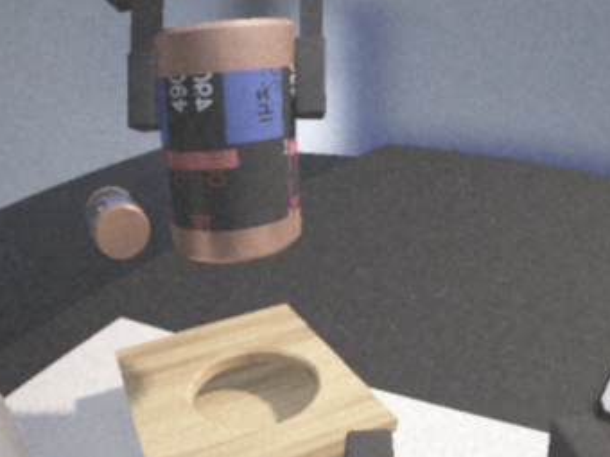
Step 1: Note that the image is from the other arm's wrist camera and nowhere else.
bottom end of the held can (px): (237, 239)
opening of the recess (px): (253, 384)
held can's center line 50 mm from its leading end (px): (227, 110)
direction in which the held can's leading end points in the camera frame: [-0.02, 0.85, 0.52]
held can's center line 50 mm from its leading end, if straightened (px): (227, 110)
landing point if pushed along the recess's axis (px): (254, 380)
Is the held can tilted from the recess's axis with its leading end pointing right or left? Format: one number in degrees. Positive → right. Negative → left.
0
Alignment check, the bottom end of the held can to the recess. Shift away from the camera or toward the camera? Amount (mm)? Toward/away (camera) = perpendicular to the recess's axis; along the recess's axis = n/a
toward, 2.7 mm
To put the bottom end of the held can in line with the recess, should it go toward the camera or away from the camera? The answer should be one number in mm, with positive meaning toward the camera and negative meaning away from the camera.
2.7
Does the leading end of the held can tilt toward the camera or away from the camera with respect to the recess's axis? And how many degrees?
0°
